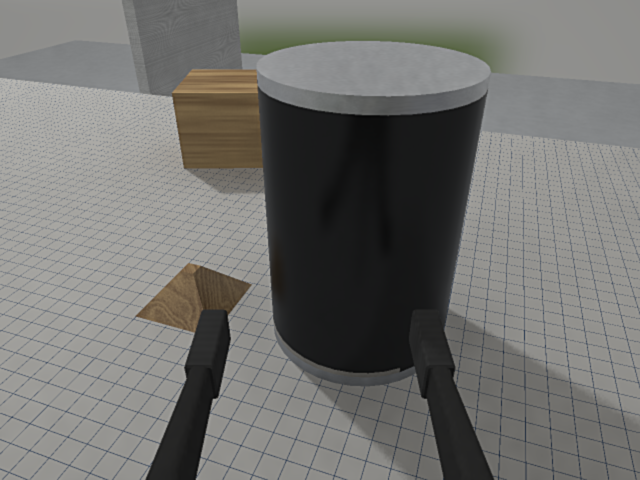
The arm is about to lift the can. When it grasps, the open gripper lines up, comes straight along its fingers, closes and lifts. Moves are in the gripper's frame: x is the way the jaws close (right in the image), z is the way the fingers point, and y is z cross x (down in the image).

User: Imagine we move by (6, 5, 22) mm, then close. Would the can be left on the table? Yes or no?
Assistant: Yes

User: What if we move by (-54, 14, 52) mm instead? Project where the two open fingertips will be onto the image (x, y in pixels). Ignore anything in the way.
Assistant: (115, 261) and (247, 261)

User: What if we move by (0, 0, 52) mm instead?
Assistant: (251, 230) and (388, 230)
